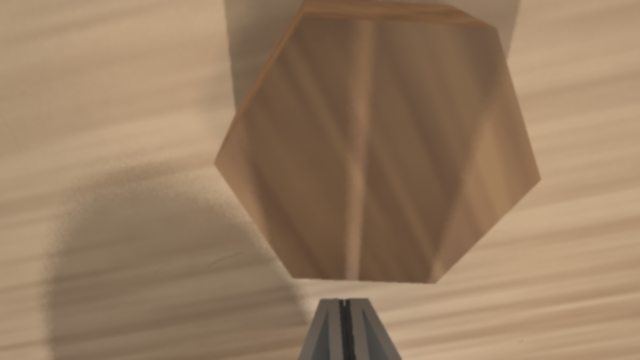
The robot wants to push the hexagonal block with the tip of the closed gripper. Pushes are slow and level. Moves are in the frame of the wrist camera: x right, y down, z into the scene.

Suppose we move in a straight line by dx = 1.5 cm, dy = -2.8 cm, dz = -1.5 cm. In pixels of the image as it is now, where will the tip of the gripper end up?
(432, 204)

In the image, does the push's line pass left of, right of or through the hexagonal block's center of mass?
Right of it

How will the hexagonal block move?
It slides, and turns counterclockwise by about 20° (seen from above).

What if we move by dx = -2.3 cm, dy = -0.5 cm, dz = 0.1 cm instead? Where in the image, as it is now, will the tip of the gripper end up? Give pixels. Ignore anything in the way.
(238, 306)
